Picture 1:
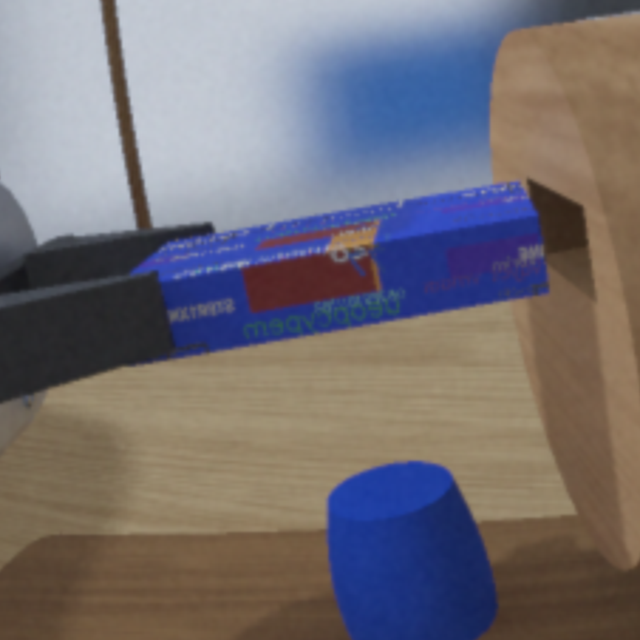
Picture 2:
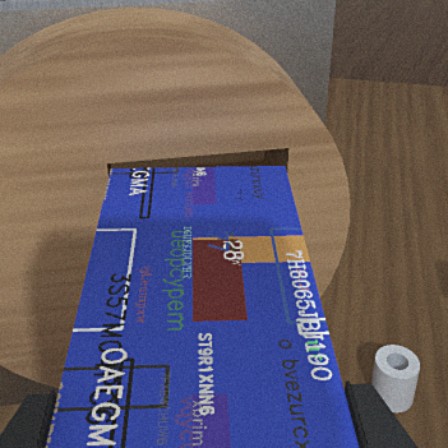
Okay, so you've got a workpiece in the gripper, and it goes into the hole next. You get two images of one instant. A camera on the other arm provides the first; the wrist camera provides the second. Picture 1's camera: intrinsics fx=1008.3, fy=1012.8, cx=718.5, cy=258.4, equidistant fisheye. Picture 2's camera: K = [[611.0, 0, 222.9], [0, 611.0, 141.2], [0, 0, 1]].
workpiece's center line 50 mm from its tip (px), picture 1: [283, 274]
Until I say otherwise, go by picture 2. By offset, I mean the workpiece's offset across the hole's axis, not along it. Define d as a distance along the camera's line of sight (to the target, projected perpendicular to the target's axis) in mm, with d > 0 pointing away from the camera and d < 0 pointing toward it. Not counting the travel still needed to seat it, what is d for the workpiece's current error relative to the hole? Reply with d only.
-1
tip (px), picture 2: [198, 190]
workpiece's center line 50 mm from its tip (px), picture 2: [200, 338]
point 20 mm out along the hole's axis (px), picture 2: [212, 229]
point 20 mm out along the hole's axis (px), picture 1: [458, 253]
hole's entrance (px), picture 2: [200, 184]
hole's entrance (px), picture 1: [558, 234]
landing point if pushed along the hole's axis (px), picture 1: [555, 227]
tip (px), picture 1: [533, 231]
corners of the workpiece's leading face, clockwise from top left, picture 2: [110, 168], [284, 165], [282, 211], [115, 215]
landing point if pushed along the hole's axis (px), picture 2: [196, 181]
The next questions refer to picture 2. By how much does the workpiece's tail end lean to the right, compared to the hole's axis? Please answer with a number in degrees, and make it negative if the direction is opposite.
-7
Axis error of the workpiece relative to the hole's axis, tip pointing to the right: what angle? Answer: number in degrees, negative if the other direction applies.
7
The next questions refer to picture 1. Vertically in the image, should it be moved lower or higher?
Lower
